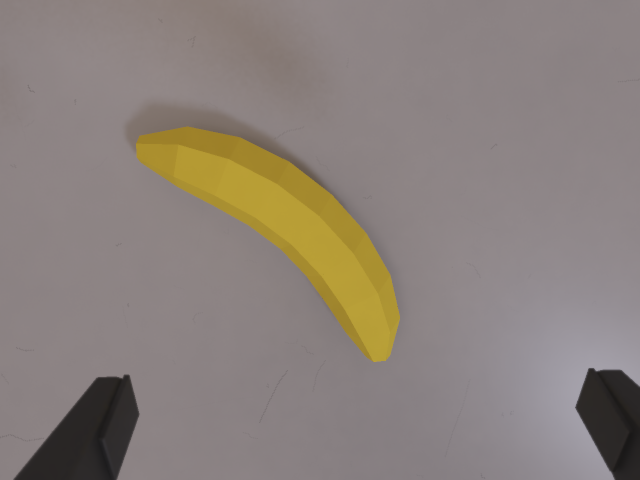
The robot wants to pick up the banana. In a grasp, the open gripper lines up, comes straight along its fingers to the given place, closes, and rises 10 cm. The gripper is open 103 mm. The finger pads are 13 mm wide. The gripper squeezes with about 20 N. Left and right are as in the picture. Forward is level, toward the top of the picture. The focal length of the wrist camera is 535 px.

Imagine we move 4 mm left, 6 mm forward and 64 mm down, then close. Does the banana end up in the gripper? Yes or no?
No

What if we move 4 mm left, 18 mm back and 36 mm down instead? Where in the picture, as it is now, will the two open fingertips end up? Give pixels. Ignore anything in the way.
(164, 382) and (501, 377)

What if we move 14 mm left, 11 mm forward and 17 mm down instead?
(97, 318) and (501, 313)
